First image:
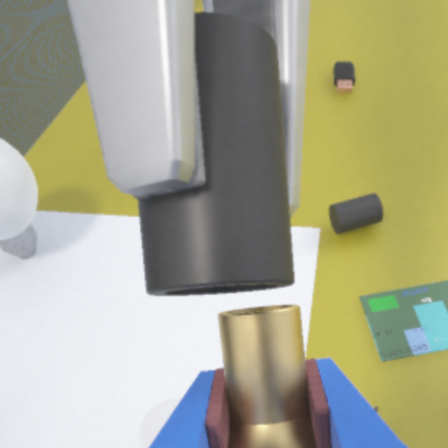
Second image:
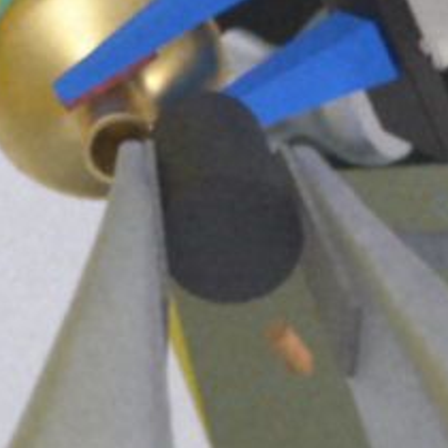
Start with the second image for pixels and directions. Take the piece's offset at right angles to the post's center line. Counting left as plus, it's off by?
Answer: -14.5 mm

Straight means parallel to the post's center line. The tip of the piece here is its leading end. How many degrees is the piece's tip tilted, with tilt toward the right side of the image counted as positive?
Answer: 5.5°

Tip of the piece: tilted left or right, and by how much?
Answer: Right by 5.5°
